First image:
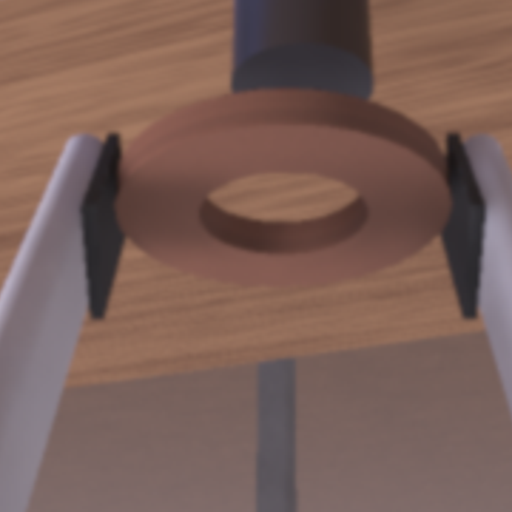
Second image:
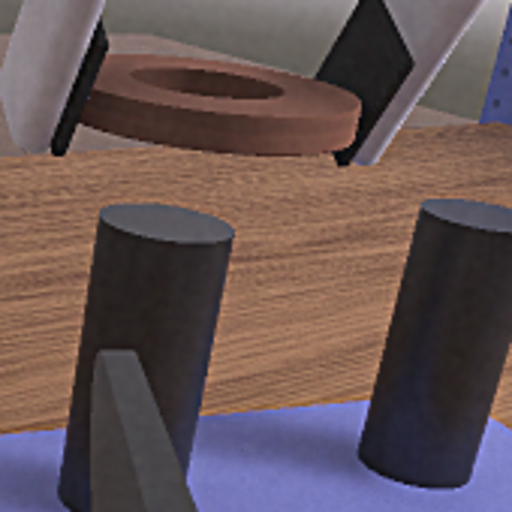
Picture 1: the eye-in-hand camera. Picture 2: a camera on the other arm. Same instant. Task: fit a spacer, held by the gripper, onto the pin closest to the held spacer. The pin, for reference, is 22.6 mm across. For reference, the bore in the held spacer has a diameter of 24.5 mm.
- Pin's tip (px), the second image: [166, 221]
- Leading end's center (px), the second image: [200, 119]
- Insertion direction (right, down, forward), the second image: [-0.10, 0.90, 0.43]
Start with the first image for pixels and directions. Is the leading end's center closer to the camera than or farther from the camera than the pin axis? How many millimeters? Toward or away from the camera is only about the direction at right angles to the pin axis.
0 mm
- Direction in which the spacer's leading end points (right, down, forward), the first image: [-0.02, -0.81, 0.58]
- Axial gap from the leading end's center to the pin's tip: 17 mm
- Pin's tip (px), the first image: [302, 87]
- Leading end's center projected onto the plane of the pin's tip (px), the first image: [283, 88]
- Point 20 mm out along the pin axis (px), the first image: [303, 198]
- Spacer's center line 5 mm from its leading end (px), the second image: [206, 87]
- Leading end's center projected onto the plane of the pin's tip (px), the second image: [182, 221]
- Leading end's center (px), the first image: [283, 181]
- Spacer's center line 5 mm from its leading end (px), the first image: [283, 211]
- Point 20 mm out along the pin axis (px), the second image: [187, 99]
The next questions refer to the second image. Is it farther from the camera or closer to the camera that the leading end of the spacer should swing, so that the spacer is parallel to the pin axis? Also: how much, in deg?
0 degrees
